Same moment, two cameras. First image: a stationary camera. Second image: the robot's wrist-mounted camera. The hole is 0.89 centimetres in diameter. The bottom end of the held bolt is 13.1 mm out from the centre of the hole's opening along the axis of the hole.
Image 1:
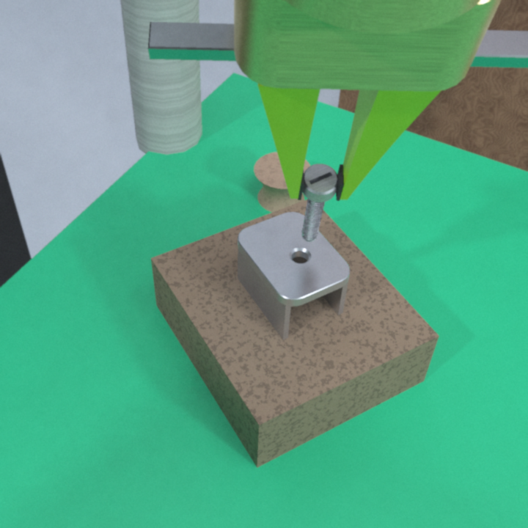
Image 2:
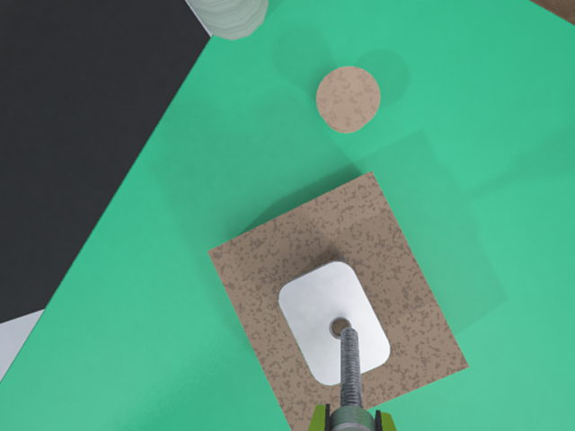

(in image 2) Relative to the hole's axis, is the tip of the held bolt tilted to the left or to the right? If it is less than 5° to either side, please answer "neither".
neither

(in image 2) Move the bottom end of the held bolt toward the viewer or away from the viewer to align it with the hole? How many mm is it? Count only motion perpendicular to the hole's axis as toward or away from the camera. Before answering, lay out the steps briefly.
Image 2: tip at [349, 334], hole at [340, 328]
Image 1: tip at [309, 235], hole at [300, 255]
Let g be the gap along the axis, d the offset away from image 2's camera, and s the offset to the right in image 2
s ≈ 3.8 mm
In image 2 it looks 2.8 mm out along the axis: 0.29 g + 0.96 d - 0.03 s = 2.8
In image 1 it looks 10.5 mm out along the axis: 0.69 g - 0.69 d + 0.2 s = 10.5
Solving: g = 13.2 mm, d = -0.9 mm
Answer: Away, 0.9 mm

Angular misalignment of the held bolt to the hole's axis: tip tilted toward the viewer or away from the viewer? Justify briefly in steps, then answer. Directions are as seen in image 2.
If it were straight, the held bolt would be seen about 18° from end-on
It's seen about 37° from end-on
Its rear end leans 37 - 18 = 19° away from the viewer, so its tip points toward the viewer
Answer: Toward

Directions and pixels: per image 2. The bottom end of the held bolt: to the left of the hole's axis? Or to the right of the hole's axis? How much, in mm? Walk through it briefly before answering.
Tip at [349, 334], hole at [340, 328]
Gap along the axis ≈ 13.1 mm
Pushed straight in, it lands at [348, 325]
Its miss has a component of 8.0 px to the right
Scale that way ≈ 2.08 px/mm
Offset = 8.0 / 2.08 = 3.8 mm
Answer: Right, 3.8 mm
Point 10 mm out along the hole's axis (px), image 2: [340, 334]
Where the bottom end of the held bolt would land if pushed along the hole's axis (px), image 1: [307, 253]
